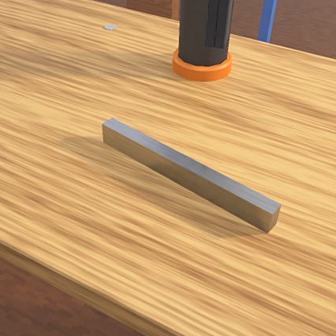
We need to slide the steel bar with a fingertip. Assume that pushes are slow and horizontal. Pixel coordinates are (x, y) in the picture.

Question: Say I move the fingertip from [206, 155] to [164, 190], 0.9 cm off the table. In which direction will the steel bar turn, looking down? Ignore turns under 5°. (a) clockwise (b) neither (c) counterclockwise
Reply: a
